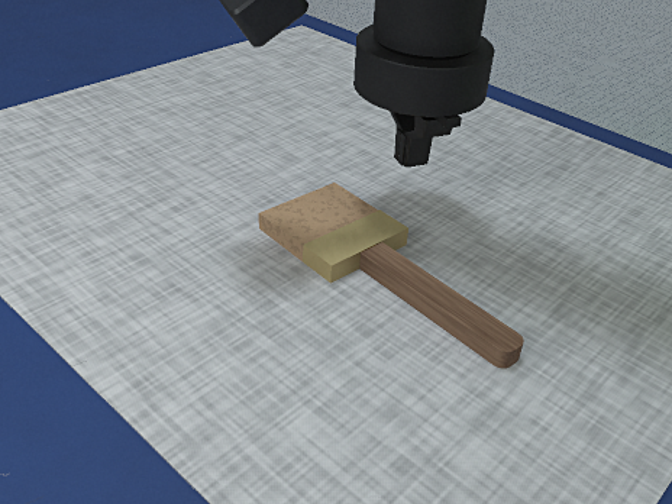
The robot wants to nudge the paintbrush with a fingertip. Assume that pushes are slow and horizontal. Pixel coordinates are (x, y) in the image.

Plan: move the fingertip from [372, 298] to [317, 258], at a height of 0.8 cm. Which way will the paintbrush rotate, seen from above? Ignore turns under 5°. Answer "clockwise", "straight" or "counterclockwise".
clockwise
